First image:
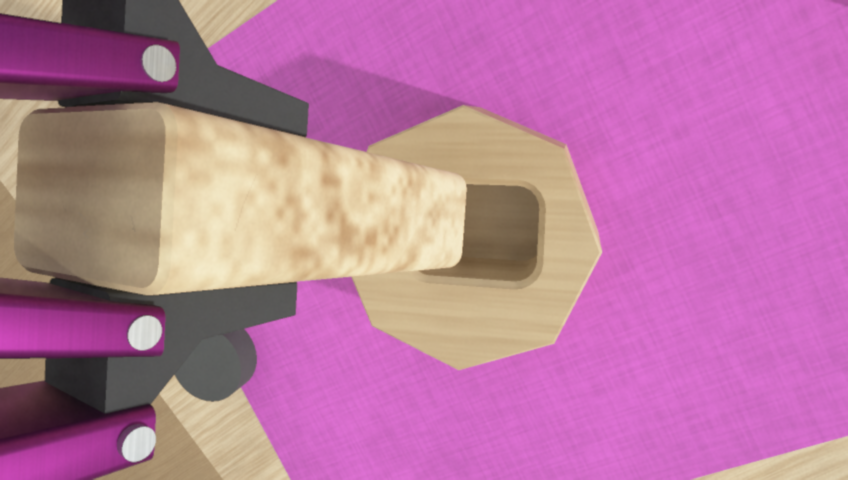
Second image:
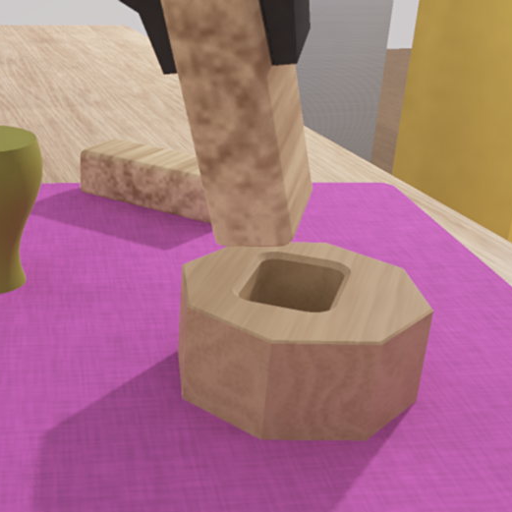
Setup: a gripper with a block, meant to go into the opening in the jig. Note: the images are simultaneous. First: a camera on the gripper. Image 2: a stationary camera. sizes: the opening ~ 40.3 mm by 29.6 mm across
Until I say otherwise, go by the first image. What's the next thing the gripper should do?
Swing the block's tail end 14 degrees to the right and 10 degrees toward the bottom of the picture, pivoting on its leading end. Move the block 13.1 mm to the right and 8.5 mm toward the bottom of the picture. Then guide it straight in.
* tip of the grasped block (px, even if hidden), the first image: (406, 217)
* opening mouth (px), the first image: (470, 233)
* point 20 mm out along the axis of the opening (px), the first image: (457, 247)
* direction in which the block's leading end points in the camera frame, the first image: [0.48, 0.00, 0.88]
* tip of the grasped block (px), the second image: (265, 216)
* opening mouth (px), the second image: (293, 279)
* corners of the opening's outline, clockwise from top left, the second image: (265, 251), (348, 265), (326, 312), (233, 295)
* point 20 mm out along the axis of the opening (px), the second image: (299, 223)
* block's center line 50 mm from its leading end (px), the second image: (237, 61)
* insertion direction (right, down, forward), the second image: [-0.04, 0.90, 0.43]
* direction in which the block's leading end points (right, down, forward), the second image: [0.21, 0.79, 0.57]
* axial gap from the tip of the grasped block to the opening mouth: 25.2 mm
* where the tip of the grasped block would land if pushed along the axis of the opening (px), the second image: (258, 290)
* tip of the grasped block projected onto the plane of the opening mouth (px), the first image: (429, 204)
